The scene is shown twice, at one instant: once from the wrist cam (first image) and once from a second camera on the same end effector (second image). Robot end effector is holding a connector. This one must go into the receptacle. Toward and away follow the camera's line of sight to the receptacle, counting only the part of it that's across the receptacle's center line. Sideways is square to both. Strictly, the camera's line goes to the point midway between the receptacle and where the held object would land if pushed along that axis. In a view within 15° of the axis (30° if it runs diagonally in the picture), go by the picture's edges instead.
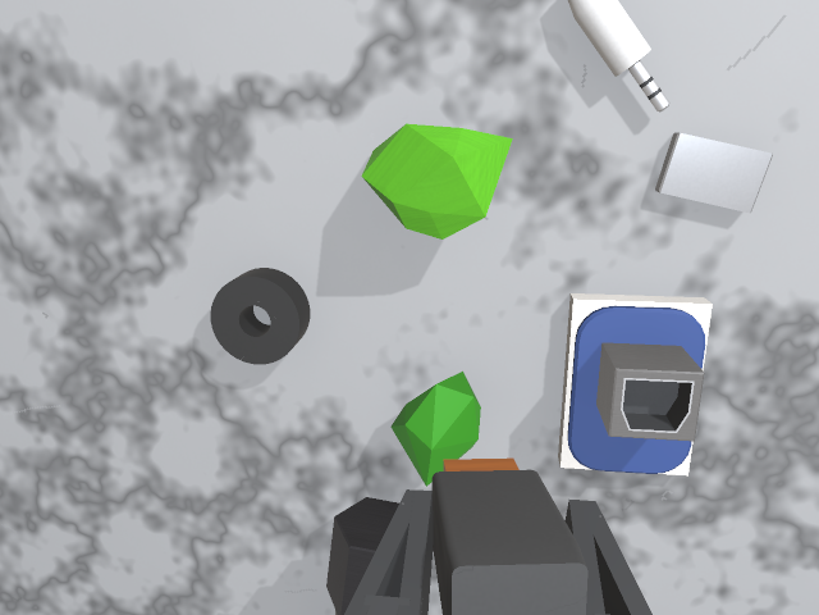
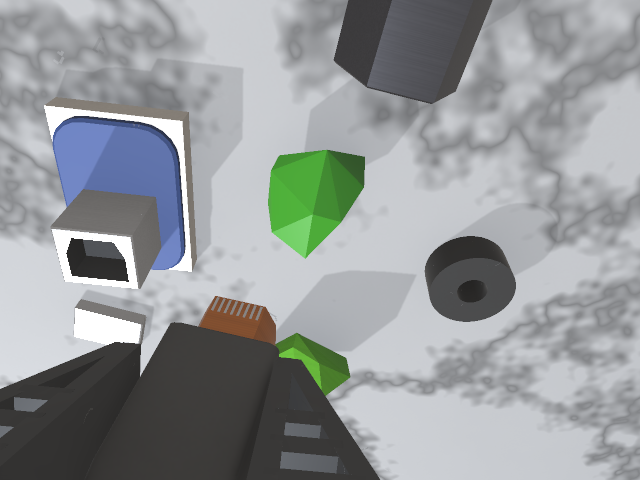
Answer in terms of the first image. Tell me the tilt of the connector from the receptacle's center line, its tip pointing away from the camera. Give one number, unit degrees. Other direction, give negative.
4
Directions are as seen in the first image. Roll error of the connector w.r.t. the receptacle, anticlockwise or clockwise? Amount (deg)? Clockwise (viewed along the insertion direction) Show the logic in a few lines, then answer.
Across its tip, its midline runs from [442, 487] to [512, 485]
Matched to the receptacle, that would run from [442, 486] to [512, 485]
So it's rolled about 0°
=> 0°
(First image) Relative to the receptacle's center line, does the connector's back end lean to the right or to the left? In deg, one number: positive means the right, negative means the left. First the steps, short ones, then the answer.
Tip at [477, 486]
30 mm back along its center line: [503, 563]
If it were straight, that would be at [475, 580]
The difference has a component of 31.7 px to the right
At about 5.68 px/mm, that's 31.7 / 5.68 = 5.6 mm
Its back end leans asin(5.6 / 30) = 11° that way, so its tip points to the left
=> 11
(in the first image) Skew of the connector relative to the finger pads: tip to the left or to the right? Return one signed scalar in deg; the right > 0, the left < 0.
-9
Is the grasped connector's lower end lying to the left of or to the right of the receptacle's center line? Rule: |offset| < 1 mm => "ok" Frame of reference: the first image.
left
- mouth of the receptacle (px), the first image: [655, 405]
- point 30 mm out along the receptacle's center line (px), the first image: [693, 469]
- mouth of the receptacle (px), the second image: [96, 260]
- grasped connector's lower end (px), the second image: [241, 320]
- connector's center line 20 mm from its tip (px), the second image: [205, 403]
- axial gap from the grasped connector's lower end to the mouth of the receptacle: 26.1 mm
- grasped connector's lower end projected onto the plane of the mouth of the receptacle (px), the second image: [259, 248]
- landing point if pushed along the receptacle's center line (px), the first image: [479, 431]
